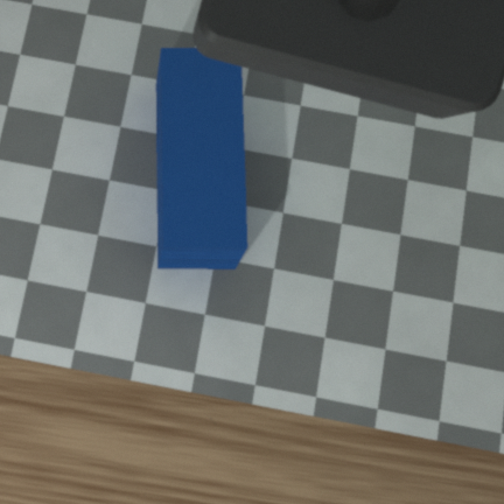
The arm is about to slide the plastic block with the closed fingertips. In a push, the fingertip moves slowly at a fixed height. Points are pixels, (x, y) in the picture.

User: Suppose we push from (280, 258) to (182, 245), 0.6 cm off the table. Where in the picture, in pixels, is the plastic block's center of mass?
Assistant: (198, 160)

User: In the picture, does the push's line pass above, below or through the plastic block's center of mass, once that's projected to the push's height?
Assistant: Below it

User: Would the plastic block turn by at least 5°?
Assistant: Yes.
